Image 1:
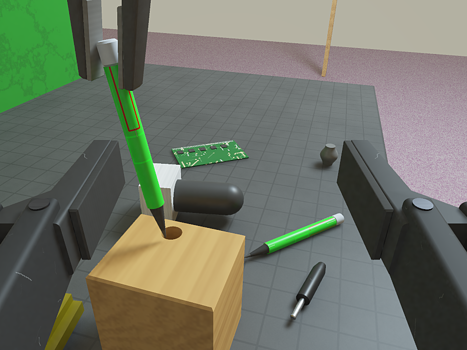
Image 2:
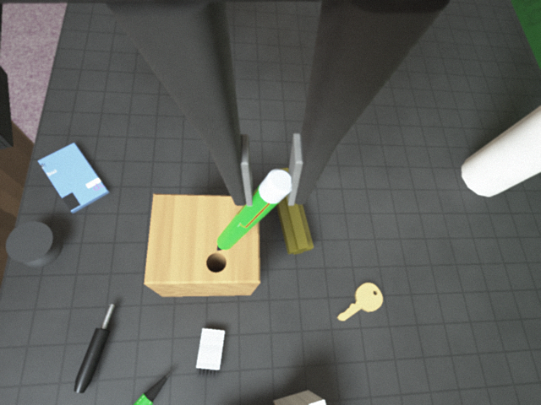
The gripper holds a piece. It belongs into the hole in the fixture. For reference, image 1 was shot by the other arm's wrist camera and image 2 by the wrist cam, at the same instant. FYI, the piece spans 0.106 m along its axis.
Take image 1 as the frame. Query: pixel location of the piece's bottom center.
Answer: x=165, y=237
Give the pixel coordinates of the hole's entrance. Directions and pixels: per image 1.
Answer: x=171, y=232
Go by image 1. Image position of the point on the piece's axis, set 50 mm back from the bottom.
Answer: x=141, y=156
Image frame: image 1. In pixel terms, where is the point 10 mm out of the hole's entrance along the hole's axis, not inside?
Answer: x=170, y=218
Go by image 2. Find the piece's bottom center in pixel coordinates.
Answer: x=217, y=250
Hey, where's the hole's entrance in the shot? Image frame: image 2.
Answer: x=216, y=262
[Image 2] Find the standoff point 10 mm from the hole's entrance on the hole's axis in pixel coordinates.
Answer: x=216, y=259
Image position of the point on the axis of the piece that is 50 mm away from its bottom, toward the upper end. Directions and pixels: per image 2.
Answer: x=238, y=227
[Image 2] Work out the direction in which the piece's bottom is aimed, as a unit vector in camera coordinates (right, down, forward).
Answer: [-0.34, 0.35, 0.88]
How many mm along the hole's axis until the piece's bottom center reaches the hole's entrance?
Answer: 2.3 mm
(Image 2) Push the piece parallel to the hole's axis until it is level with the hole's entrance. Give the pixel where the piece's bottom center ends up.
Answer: x=217, y=251
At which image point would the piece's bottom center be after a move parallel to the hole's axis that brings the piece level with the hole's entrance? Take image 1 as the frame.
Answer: x=165, y=240
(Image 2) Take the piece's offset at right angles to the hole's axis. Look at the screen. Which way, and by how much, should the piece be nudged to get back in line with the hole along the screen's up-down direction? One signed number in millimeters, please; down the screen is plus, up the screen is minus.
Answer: +7.1 mm
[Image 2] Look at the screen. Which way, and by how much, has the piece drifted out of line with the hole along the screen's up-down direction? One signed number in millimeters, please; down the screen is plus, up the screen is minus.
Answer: -7.1 mm
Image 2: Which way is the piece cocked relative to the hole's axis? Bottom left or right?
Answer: left
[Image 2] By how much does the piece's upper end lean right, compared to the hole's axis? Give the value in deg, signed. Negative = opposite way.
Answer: +12
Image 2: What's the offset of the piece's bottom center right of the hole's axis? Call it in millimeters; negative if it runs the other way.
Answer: +0.3
